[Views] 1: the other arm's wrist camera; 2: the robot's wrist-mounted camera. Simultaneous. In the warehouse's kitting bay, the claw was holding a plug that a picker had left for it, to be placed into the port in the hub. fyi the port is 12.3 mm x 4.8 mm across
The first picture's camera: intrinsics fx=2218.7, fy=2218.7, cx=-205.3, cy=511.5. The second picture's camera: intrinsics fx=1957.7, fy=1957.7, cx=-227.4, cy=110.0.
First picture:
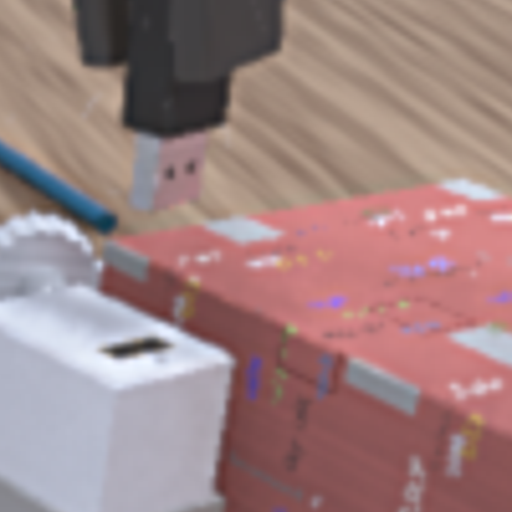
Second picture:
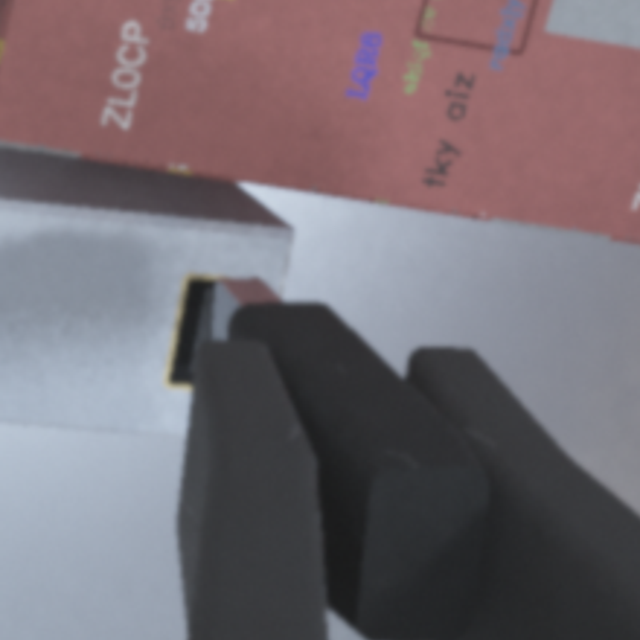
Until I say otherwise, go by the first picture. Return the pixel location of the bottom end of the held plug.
[165, 202]
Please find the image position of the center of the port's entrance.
[136, 348]
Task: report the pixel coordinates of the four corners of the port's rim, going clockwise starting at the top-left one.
[96, 349], [154, 336], [175, 346], [118, 360]
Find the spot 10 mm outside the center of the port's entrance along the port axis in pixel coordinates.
[145, 287]
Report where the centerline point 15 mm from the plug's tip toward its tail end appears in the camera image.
[175, 107]
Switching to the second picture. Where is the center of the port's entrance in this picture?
[198, 332]
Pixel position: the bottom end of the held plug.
[233, 335]
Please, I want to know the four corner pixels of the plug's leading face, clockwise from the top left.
[215, 276], [261, 276], [251, 393], [206, 393]
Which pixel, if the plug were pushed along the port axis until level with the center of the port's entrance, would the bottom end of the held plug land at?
[165, 266]
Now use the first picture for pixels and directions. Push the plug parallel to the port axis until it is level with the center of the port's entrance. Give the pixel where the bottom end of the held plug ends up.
[146, 329]
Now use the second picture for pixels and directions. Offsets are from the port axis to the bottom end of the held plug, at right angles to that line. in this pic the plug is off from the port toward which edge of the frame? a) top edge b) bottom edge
a
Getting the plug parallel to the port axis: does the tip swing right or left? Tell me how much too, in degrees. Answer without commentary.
Left, 2°
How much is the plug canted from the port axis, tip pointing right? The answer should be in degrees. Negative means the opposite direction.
2
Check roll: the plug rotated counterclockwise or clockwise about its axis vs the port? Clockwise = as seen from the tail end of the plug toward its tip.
Counterclockwise
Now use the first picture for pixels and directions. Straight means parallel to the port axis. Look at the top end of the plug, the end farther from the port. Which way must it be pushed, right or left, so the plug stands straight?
Right
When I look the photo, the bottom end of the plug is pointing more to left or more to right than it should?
right
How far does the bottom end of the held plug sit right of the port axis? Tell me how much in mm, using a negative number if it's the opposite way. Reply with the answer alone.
1.2
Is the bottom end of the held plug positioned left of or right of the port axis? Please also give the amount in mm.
Right, 1.2 mm
